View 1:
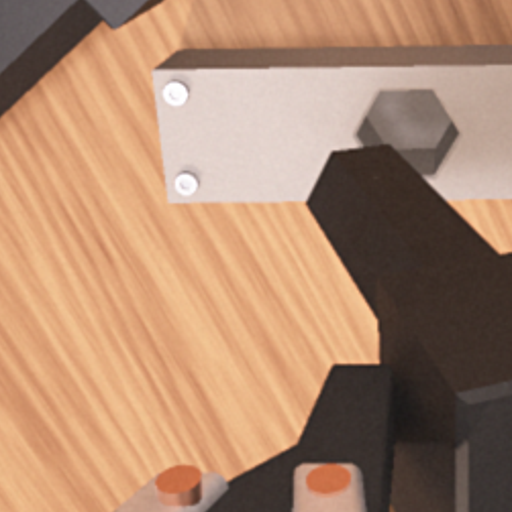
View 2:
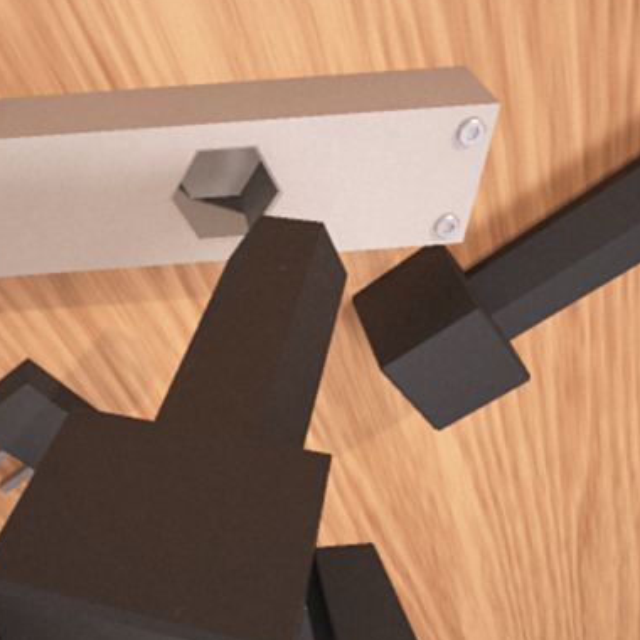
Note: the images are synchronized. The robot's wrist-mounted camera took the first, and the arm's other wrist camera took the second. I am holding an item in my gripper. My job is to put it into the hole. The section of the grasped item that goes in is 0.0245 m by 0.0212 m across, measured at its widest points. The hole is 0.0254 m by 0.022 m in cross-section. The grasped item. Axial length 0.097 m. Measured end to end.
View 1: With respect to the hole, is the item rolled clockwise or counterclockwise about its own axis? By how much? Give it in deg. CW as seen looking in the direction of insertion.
0°
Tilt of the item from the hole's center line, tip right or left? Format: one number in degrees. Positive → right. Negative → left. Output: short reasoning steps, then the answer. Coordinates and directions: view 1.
Tip at (360, 192)
50 mm back along its center line: (447, 302)
If it were straight, that would be at (333, 310)
The difference has a component of 111.6 px right
At about 6.29 px/mm, that's 111.6 / 6.29 = 17.7 mm
Its tail end leans asin(17.7 / 50) = 21° that way, so its tip points left
So: -21
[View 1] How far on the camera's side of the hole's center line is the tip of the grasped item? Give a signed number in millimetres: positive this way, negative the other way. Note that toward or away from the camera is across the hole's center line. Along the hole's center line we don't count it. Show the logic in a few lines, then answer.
View 1: tip at (360, 192), hole at (407, 134)
View 2: tip at (288, 263), hole at (225, 197)
Let g be the gap along the axis, d the offset away from view 1's camera, and s the offset to the right in view 1
s ≈ -8.1 mm
In view 1 it looks 13.3 mm out along the axis: 0.31 g + 0.95 d + 0.06 s = 13.3
In view 2 it looks 15.8 mm out along the axis: 0.48 g - 0.79 d - 0.37 s = 15.8
Solving: g = 32.9 mm, d = 3.8 mm
So: -3.8
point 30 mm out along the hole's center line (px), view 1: (402, 178)
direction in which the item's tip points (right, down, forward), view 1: [-0.35, -0.32, 0.88]
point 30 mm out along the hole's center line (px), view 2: (243, 267)
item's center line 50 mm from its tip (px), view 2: (229, 428)
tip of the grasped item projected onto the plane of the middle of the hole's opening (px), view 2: (262, 185)
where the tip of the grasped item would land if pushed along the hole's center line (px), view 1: (372, 143)
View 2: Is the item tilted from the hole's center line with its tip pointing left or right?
right
